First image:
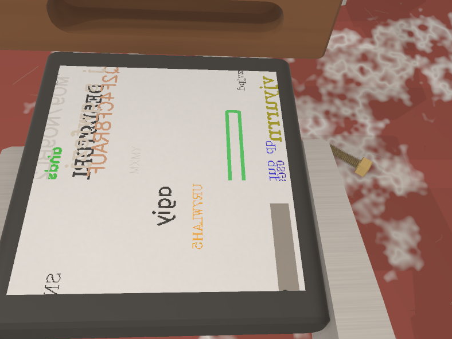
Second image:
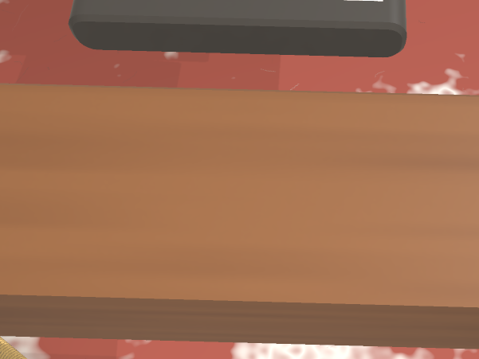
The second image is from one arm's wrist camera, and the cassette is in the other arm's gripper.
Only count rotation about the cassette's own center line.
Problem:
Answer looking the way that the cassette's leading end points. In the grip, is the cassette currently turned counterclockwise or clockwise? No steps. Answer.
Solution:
clockwise
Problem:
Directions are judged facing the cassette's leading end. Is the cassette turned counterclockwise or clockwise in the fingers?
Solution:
counterclockwise
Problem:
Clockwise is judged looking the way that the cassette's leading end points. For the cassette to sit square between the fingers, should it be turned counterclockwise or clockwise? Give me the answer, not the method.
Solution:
counterclockwise
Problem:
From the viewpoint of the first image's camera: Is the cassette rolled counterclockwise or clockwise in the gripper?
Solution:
clockwise
